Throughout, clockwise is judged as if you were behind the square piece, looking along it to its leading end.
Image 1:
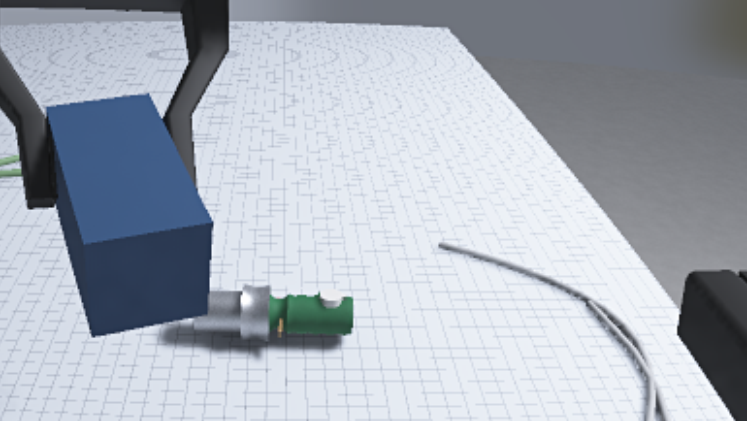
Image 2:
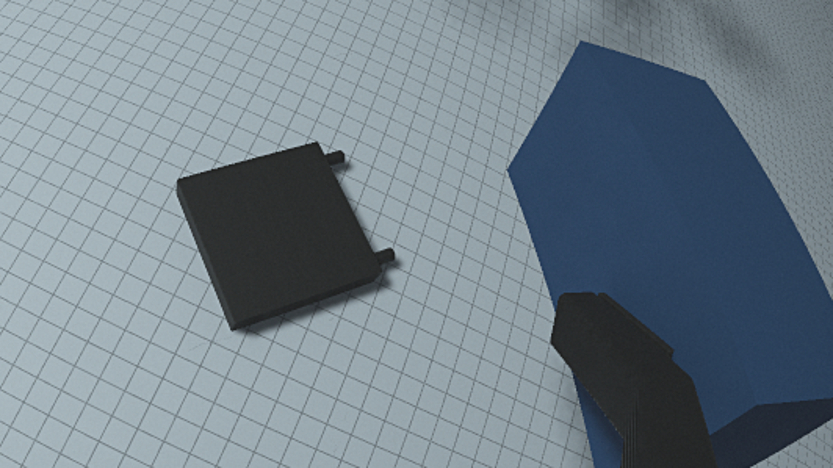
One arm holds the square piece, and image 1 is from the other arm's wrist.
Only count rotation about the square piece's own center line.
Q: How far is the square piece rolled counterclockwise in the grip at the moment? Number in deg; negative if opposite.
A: -8

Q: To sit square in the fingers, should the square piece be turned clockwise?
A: no

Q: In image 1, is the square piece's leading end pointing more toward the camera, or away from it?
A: toward
